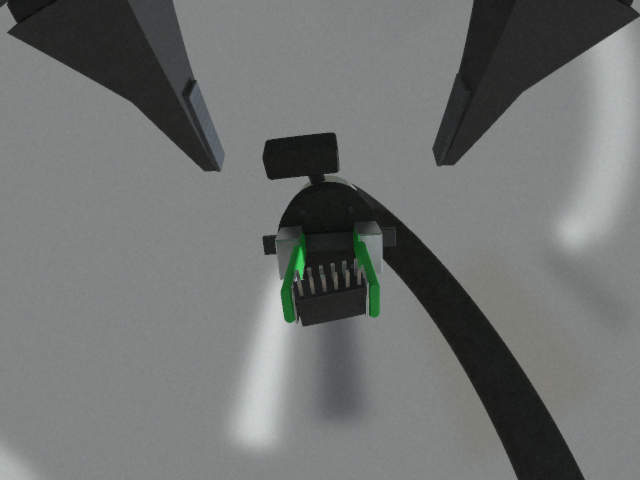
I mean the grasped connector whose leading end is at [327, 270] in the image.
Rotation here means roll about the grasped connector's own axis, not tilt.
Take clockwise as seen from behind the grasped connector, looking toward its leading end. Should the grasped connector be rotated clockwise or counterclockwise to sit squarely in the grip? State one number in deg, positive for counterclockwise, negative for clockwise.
9
